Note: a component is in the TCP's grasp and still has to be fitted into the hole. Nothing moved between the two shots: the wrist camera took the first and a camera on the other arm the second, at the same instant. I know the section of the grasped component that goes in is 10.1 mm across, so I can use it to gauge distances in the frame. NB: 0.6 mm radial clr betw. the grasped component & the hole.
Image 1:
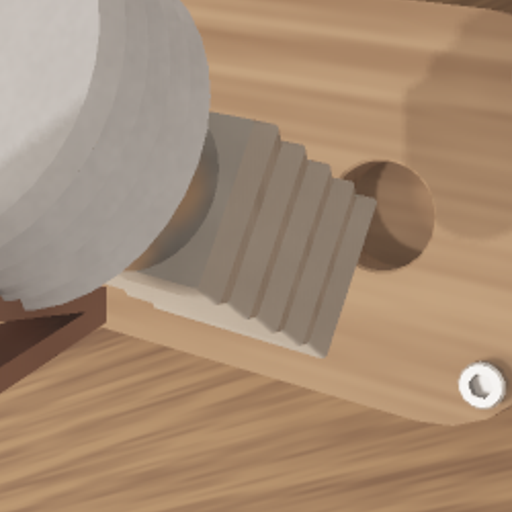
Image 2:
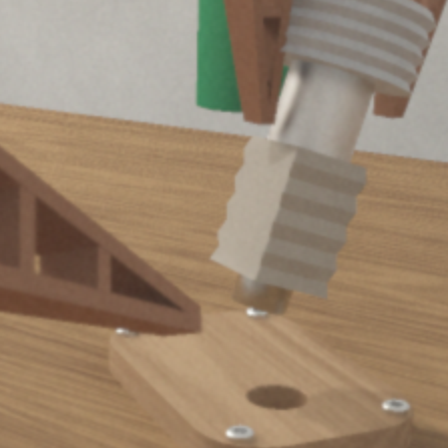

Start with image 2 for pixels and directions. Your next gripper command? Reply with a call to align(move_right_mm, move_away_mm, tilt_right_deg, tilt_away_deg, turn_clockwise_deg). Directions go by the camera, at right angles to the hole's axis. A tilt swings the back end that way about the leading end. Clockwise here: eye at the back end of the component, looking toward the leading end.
align(4.4, 1.0, -15, -12, 0)
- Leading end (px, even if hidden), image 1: x=285, y=269
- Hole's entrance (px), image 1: x=380, y=215
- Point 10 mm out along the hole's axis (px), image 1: x=338, y=221
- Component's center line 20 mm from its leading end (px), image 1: x=181, y=208
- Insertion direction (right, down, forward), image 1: [0.60, -0.04, 0.80]
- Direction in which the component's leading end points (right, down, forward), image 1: [0.57, 0.29, 0.77]
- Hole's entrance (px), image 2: x=277, y=396
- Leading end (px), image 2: x=257, y=306
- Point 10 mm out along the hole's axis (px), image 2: x=280, y=345
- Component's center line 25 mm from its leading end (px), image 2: x=303, y=164
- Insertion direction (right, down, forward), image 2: [0.00, 0.89, 0.45]
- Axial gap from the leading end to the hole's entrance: 17 mm
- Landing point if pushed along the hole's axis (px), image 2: x=253, y=397
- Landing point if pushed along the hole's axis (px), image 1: x=362, y=255
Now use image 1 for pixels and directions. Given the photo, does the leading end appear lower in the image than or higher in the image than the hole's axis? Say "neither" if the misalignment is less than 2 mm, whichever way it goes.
Lower
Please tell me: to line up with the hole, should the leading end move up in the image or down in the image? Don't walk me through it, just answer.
Up
